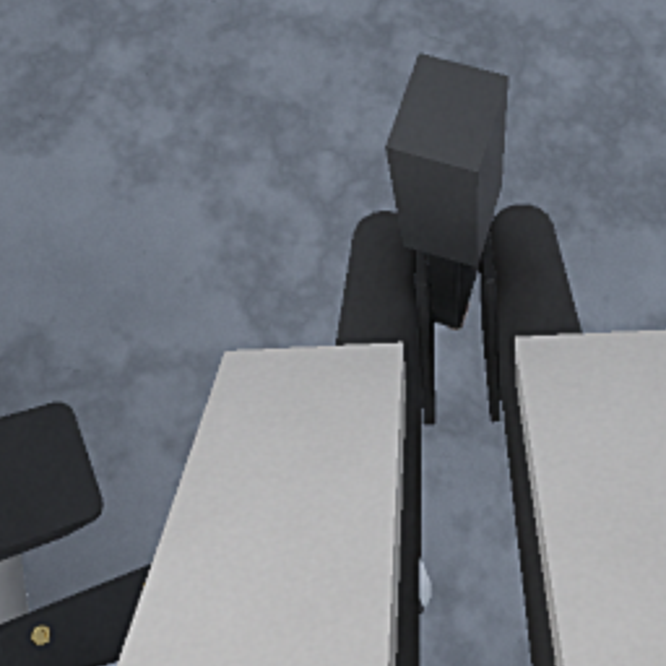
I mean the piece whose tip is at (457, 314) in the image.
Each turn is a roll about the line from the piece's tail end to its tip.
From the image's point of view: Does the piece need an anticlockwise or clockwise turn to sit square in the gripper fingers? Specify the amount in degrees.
20 degrees anticlockwise
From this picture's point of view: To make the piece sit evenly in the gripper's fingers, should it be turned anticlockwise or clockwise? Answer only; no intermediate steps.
Anticlockwise
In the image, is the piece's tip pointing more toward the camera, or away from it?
Away
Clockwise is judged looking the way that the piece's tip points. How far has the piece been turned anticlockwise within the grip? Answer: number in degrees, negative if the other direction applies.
-20
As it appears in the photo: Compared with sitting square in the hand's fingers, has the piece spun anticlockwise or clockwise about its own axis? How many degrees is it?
20 degrees clockwise
